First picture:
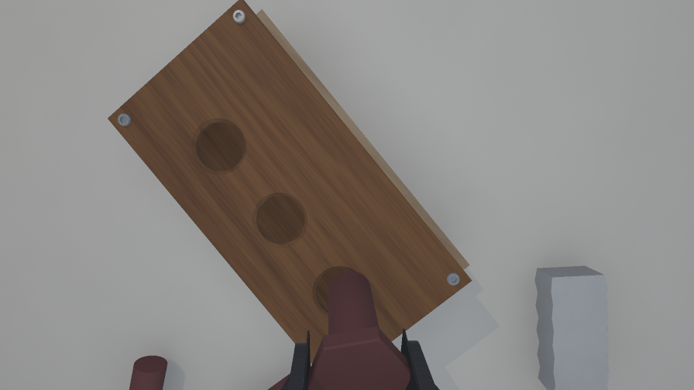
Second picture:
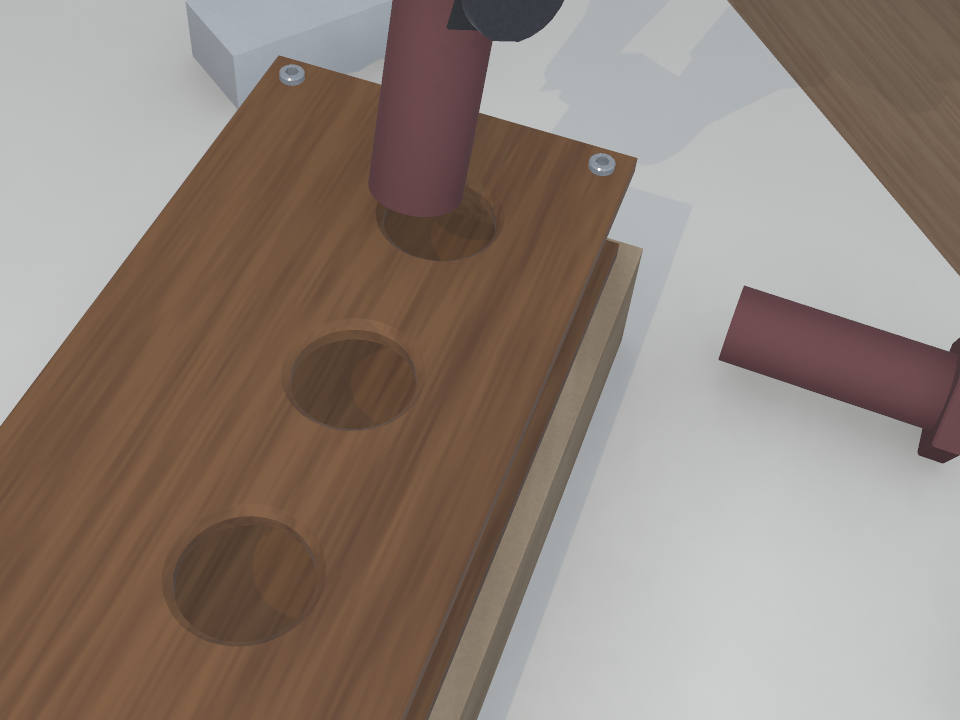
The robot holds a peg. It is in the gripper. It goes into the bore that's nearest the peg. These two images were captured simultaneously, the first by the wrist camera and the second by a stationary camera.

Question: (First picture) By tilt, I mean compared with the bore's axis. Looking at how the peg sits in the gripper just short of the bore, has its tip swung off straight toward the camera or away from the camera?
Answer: Its tip has swung 9° toward the camera.
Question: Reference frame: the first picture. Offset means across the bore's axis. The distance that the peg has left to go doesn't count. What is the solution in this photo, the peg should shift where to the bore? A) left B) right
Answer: A
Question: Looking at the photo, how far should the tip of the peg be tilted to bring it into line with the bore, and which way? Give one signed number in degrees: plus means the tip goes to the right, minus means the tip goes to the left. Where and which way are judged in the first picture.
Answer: 7°
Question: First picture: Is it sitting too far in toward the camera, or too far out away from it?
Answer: Too far in toward the camera
